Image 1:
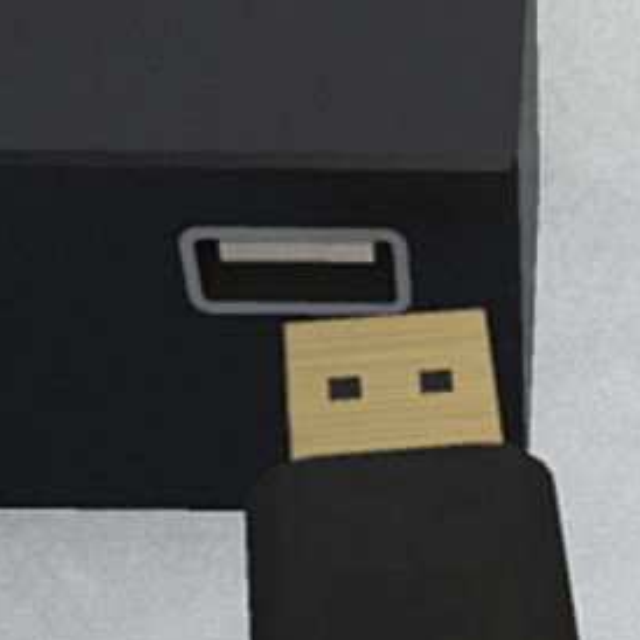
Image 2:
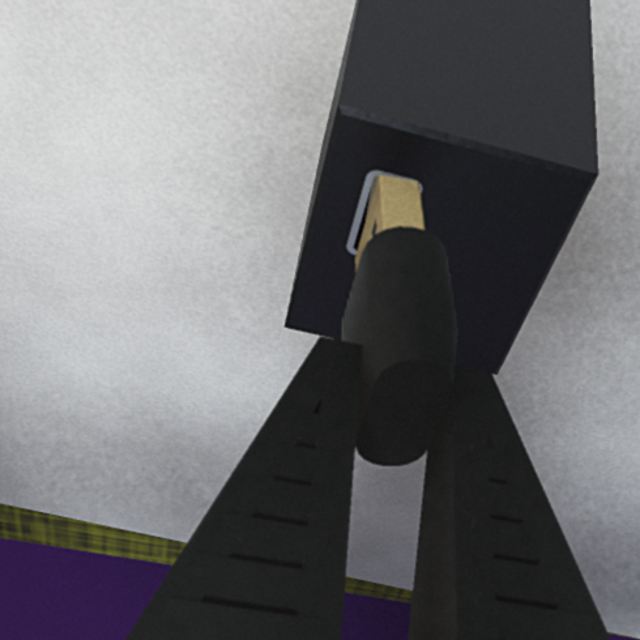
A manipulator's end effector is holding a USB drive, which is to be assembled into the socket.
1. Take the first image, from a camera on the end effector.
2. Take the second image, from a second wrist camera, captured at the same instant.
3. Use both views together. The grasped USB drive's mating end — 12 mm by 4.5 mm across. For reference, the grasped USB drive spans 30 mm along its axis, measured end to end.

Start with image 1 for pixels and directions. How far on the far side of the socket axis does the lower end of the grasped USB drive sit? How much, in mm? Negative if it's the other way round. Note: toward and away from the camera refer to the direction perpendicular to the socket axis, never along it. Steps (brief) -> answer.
Image 1: tip at (385, 339), socket at (296, 271)
Image 2: tip at (386, 221), socket at (383, 218)
Let g be the gap along the axis, d the offset away from image 1's camera, and s the offset to the right in image 1
s ≈ 6.0 mm
In image 1 it looks 2.9 mm out along the axis: 0.63 g + 0.78 d - 0.03 s = 2.9
In image 2 it looks 0.4 mm across the axis (right is positive): 0.95 d + 0.32 s = 0.4
Solving: g = 6.9 mm, d = -1.6 mm
Answer: -1.6
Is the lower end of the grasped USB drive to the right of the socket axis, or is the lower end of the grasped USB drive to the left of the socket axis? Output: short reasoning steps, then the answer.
Tip at (385, 339), socket at (296, 271)
Gap along the axis ≈ 7.0 mm
Pushed straight in, it lands at (394, 267)
Its miss has a component of 96.1 px right
Scale that way ≈ 16.08 px/mm
Offset = 96.1 / 16.08 = 6.0 mm
Answer: right
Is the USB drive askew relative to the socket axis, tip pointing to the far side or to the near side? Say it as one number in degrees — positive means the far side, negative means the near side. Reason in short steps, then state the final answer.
If it were straight, the USB drive would be seen about 40° from end-on
It's seen about 46° from end-on
Its rear end leans 46 - 40 = 6° to the far side, so its tip points to the near side
Answer: -6
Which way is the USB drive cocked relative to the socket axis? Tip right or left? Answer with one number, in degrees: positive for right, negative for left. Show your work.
Tip at (385, 339)
10 mm back along its center line: (398, 467)
If it were straight, that would be at (372, 453)
The difference has a component of 27.5 px right
At about 17.54 px/mm, that's 27.5 / 17.54 = 1.6 mm
Its rear end leans asin(1.6 / 10) = 9° that way, so its tip points left
Answer: -9
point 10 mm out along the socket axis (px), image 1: (279, 376)
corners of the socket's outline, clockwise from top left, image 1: (191, 238), (393, 240), (398, 303), (203, 301)
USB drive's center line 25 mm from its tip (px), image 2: (399, 379)
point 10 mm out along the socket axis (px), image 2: (374, 278)
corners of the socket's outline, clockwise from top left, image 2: (374, 174), (416, 185), (391, 258), (352, 249)
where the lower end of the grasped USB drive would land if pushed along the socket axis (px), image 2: (392, 179)
